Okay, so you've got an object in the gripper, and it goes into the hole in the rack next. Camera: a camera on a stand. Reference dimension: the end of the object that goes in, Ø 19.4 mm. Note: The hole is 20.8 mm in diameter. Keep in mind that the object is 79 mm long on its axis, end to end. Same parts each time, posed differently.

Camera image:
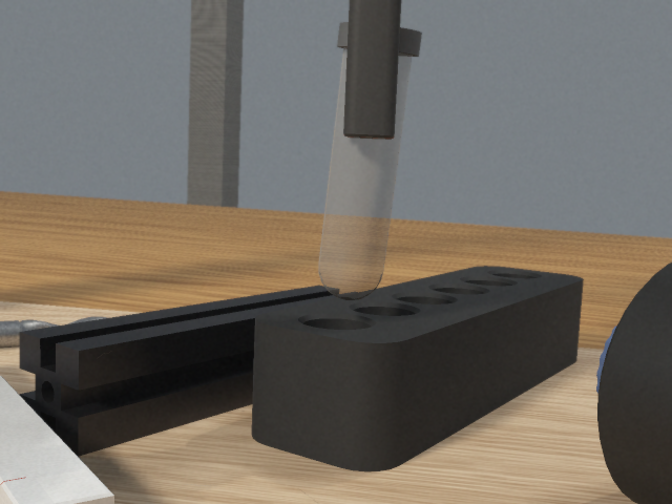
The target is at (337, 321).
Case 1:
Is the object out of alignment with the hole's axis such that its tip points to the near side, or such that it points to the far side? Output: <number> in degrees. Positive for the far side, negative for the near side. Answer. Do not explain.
+4

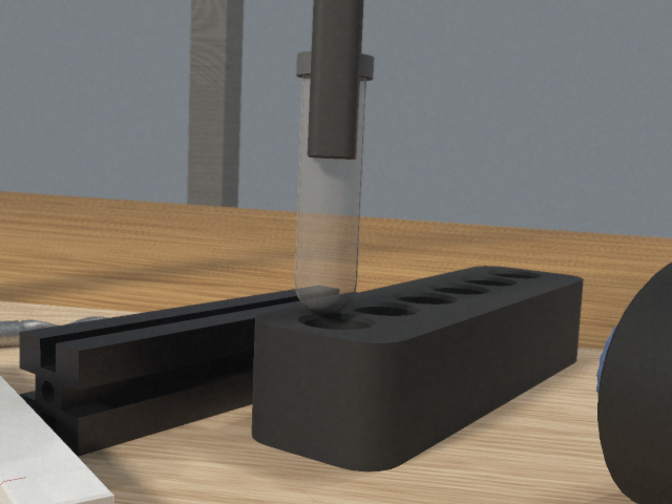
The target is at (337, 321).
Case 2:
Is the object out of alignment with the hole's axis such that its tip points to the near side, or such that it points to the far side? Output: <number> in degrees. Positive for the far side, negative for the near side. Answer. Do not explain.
-1

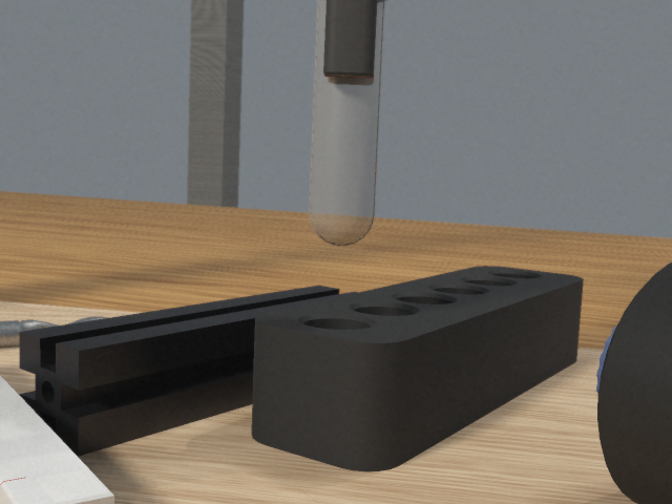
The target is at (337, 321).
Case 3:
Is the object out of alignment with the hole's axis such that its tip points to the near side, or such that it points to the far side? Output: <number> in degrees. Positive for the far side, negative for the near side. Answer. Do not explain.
-4

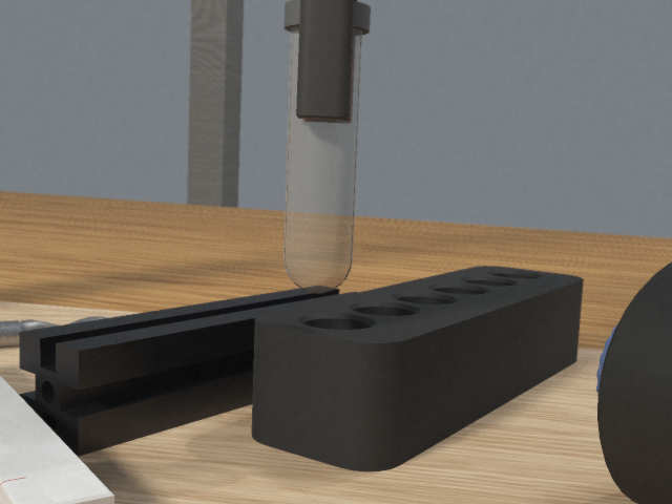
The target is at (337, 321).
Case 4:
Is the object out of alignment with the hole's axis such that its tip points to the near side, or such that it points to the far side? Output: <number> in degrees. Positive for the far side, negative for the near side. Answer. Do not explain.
0

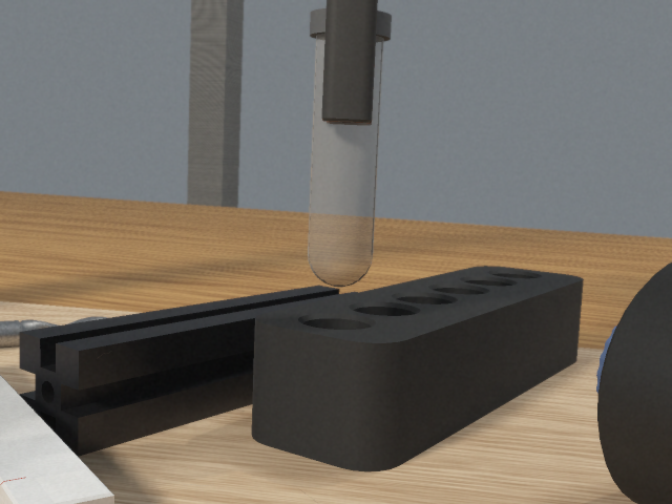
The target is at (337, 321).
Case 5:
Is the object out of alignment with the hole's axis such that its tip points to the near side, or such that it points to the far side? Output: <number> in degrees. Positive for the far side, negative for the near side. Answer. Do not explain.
0

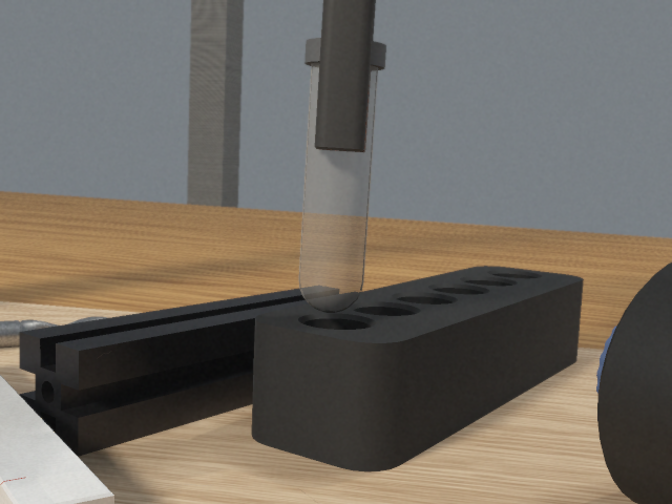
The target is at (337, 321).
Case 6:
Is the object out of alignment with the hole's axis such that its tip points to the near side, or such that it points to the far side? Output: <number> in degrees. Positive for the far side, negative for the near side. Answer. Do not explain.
0

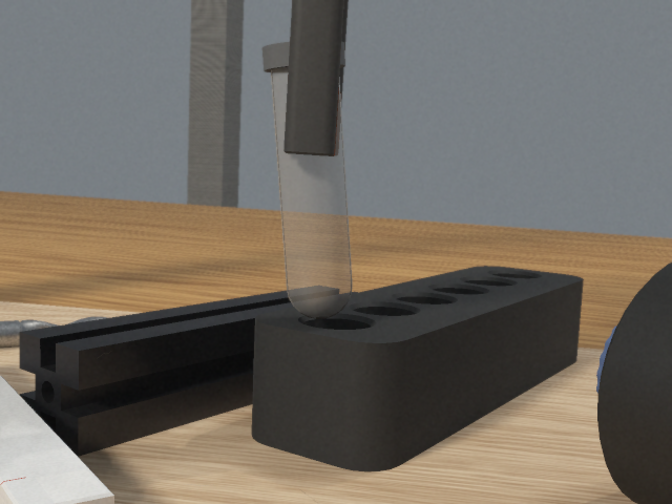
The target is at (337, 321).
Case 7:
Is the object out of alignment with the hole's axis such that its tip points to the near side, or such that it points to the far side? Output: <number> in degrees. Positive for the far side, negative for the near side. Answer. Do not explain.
0

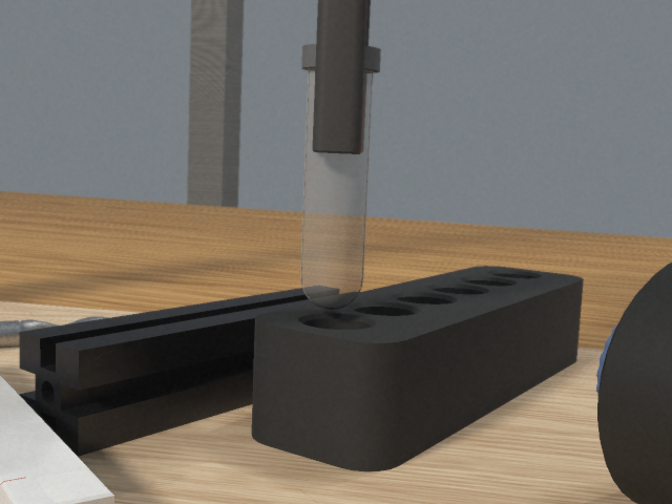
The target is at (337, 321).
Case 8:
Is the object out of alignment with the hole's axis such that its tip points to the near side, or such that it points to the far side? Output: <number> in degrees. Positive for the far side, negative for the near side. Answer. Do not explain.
+1
